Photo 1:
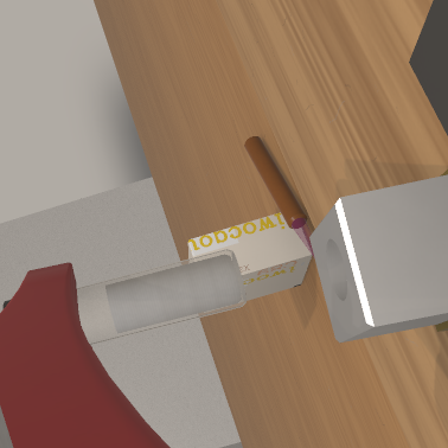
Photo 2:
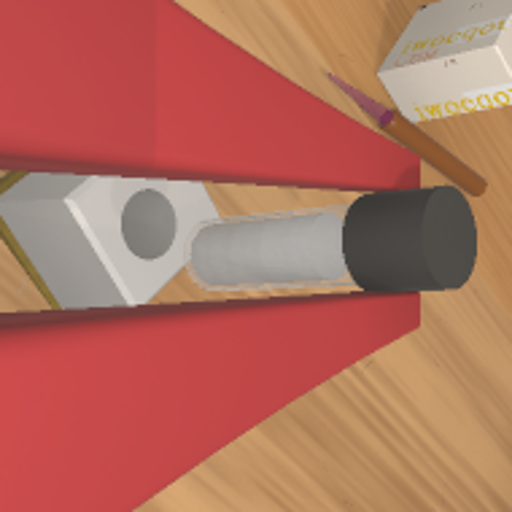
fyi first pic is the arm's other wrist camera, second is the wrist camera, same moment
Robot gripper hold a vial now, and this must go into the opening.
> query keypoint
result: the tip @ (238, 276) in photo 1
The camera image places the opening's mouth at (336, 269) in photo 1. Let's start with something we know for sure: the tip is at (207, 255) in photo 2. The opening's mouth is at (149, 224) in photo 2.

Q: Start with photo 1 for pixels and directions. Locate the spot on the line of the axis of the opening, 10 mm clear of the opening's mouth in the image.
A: (289, 279)
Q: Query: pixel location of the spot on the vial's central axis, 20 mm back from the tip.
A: (144, 300)
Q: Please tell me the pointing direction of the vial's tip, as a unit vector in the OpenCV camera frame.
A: [0.96, -0.25, -0.13]
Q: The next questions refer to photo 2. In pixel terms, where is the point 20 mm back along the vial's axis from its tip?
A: (296, 249)
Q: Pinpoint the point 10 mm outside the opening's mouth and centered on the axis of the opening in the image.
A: (185, 223)
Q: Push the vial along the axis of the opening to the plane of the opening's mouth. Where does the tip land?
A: (127, 254)
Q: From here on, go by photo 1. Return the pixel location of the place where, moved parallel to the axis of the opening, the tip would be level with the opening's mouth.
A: (343, 255)
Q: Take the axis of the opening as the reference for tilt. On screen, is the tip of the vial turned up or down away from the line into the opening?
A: up
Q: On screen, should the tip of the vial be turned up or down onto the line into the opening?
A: down
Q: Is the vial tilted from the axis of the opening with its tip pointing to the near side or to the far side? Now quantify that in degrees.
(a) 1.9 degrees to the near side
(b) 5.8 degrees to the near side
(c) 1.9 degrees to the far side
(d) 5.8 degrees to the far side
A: a
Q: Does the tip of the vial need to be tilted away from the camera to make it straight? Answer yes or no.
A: yes
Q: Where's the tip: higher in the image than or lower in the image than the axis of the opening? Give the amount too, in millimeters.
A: 2.6 mm higher
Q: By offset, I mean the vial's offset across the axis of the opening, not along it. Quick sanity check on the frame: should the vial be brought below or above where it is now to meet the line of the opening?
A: Below
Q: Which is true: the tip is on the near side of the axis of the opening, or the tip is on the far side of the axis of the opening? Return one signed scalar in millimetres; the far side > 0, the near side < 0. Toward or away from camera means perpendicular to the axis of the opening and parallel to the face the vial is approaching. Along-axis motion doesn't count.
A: -7.2
